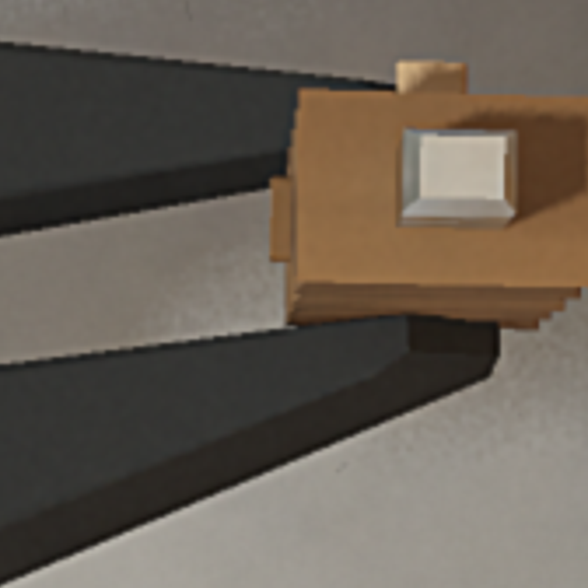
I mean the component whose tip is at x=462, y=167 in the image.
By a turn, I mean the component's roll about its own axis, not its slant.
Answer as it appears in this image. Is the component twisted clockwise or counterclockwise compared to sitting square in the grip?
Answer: Clockwise
